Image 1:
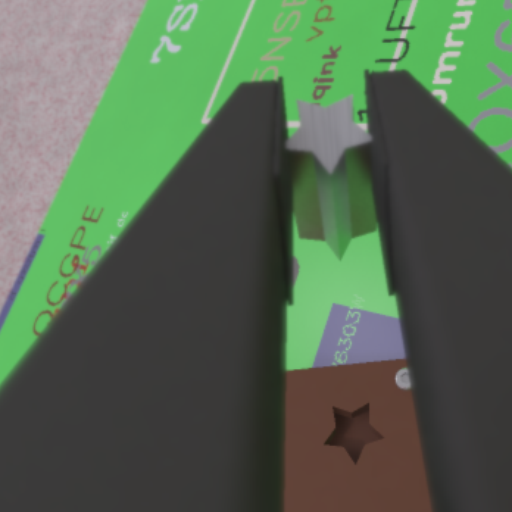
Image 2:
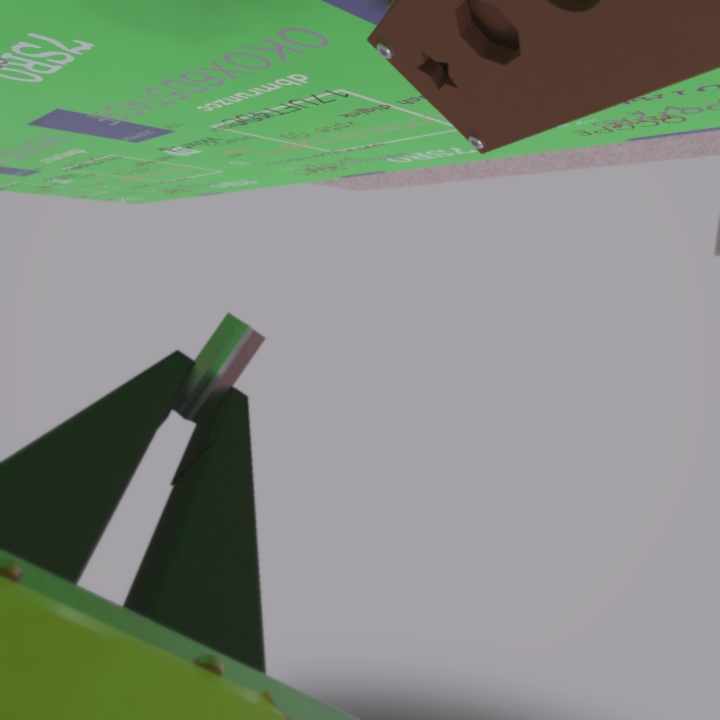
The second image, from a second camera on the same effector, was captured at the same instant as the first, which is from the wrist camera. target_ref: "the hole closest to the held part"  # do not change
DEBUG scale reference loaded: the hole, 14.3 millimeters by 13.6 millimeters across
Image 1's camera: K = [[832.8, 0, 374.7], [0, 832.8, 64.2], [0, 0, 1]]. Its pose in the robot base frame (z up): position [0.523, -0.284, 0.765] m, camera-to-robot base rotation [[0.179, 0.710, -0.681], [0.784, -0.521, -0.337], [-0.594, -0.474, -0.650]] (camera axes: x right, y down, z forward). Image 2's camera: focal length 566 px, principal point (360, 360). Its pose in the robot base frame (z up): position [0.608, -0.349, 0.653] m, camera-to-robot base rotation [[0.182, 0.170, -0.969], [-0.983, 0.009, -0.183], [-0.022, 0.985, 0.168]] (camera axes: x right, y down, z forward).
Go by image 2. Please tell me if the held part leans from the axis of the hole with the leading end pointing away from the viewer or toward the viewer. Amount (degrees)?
away, 6°
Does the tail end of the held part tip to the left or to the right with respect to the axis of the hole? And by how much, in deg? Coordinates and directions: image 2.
right, 2°
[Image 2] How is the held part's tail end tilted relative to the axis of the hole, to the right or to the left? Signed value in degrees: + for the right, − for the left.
2
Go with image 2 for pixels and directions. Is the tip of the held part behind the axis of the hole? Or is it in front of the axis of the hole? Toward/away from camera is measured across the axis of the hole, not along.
behind
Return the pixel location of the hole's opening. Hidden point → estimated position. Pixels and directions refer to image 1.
(353, 430)
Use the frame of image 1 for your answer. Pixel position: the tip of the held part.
(337, 223)
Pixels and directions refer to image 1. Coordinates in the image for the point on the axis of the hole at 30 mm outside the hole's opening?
(349, 385)
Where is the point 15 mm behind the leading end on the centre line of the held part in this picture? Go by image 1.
(332, 180)
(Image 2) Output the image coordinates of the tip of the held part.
(246, 325)
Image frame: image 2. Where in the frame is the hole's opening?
(436, 72)
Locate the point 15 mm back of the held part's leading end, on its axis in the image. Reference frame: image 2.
(214, 370)
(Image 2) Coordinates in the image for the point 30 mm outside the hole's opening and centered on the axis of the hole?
(371, 160)
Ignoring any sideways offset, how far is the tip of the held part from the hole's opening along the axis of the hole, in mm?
85 mm
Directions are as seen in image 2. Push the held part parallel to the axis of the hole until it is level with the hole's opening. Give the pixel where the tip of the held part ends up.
(427, 79)
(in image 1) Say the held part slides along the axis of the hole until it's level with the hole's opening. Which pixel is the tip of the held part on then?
(350, 403)
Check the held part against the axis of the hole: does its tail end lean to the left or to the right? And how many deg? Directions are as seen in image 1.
left, 1°
